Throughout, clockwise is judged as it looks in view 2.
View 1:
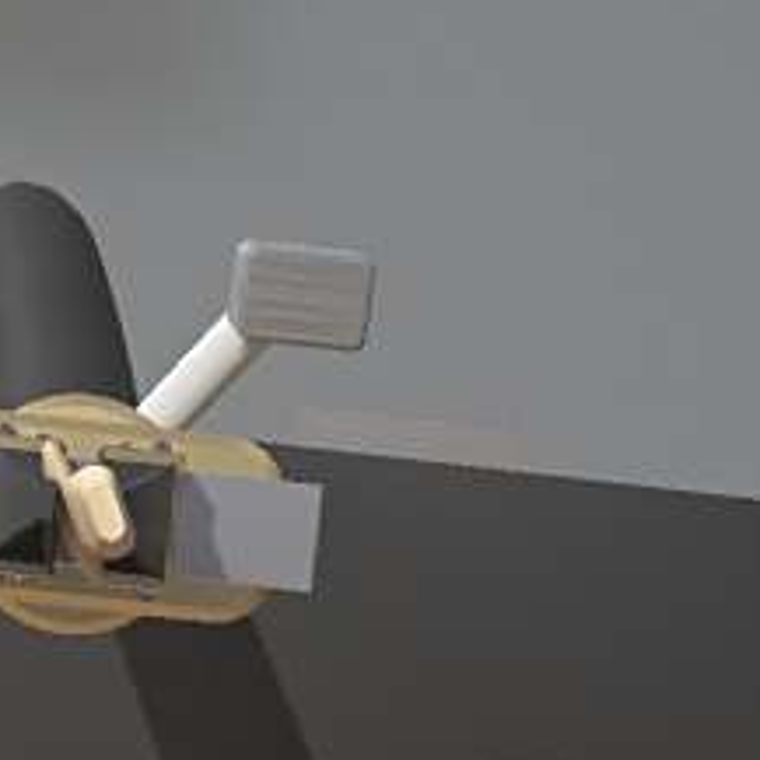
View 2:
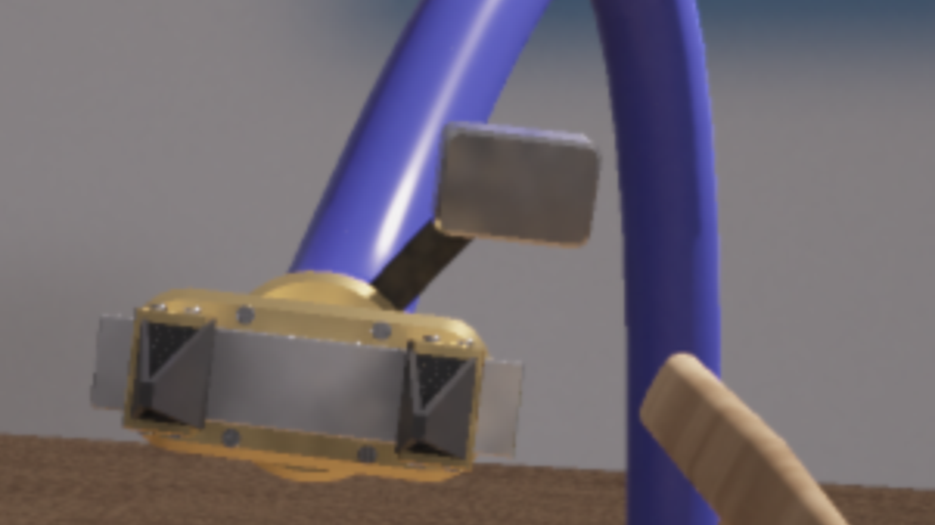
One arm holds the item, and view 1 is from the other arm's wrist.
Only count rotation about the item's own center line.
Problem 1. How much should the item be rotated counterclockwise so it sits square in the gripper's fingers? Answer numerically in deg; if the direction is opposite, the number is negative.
26
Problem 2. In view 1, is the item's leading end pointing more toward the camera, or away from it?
Toward
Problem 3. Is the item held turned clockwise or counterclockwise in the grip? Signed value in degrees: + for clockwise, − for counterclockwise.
26
